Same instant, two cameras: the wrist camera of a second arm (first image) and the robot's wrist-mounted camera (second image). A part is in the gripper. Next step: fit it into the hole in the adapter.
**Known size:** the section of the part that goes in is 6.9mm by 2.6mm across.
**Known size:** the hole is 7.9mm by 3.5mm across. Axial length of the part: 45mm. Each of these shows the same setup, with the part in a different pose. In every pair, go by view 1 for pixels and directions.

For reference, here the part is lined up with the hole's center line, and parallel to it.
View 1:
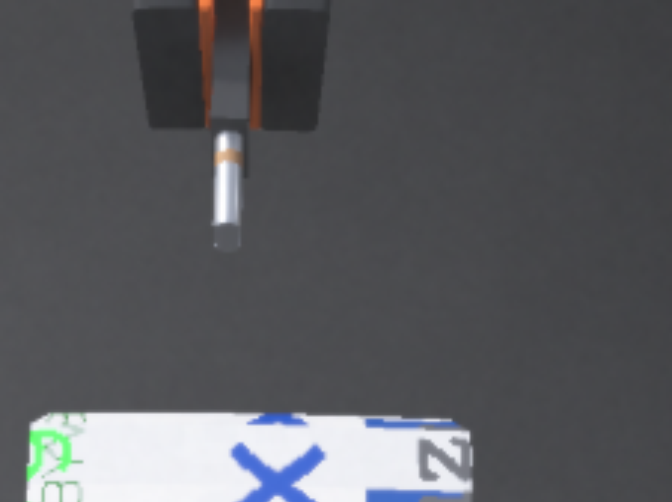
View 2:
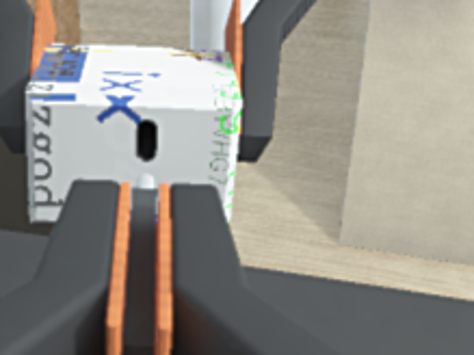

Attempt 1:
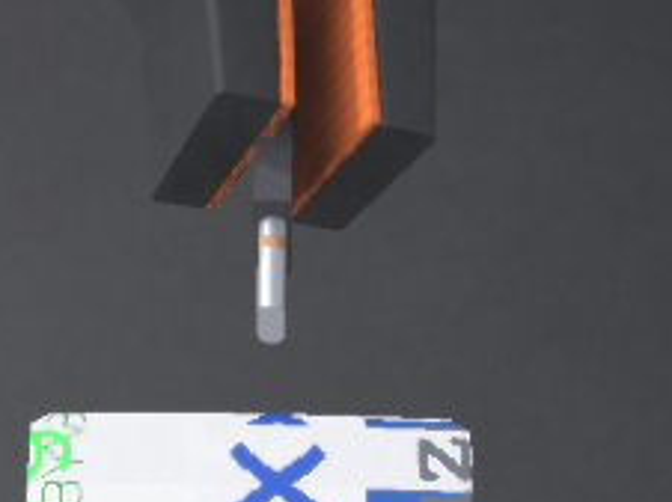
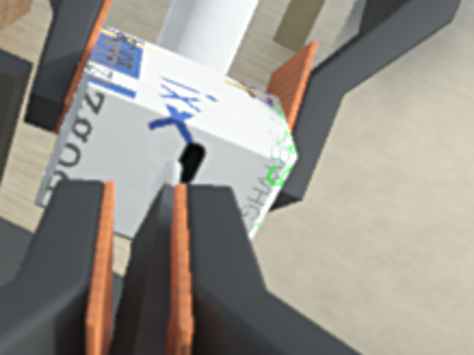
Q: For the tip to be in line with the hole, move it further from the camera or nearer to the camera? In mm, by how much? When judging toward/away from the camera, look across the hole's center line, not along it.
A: 1.1 mm further
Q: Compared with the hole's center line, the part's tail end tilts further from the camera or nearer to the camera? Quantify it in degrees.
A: 11 degrees further
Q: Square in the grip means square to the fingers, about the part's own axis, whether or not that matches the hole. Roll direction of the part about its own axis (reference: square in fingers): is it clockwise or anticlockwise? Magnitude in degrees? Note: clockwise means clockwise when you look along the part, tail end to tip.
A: 22 degrees clockwise
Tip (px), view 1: (270, 324)

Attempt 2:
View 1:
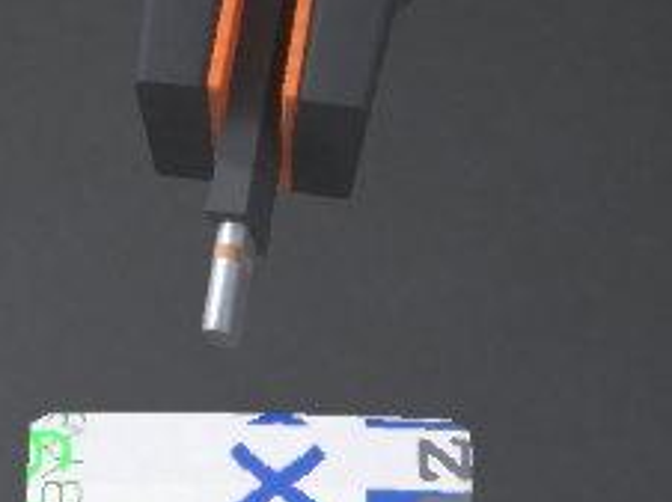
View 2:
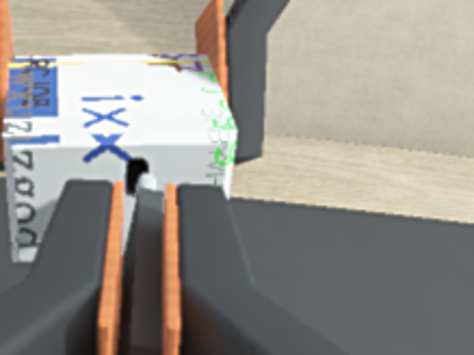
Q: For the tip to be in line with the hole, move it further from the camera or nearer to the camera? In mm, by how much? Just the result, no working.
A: 2.8 mm further
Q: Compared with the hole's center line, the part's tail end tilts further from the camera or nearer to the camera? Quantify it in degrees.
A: 8 degrees nearer
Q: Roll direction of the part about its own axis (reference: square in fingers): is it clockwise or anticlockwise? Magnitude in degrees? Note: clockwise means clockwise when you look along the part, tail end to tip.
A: 10 degrees clockwise
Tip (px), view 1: (221, 338)
